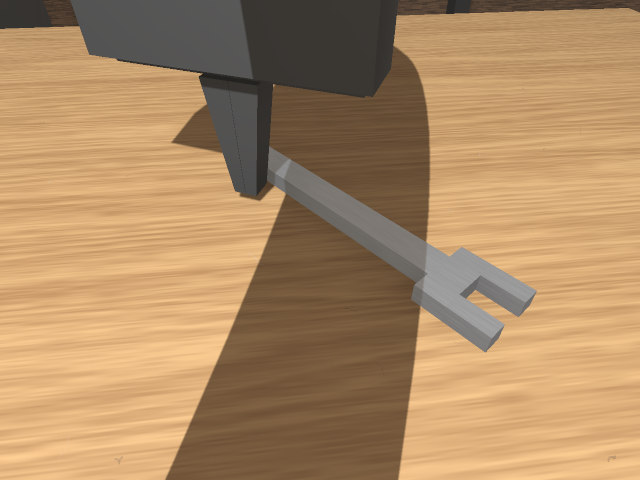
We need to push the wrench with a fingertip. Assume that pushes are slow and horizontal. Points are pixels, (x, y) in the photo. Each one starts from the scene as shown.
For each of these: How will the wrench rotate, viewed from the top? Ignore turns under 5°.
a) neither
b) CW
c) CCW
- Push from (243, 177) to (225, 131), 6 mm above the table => a
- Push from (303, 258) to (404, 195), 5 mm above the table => c
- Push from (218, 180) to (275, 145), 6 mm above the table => b
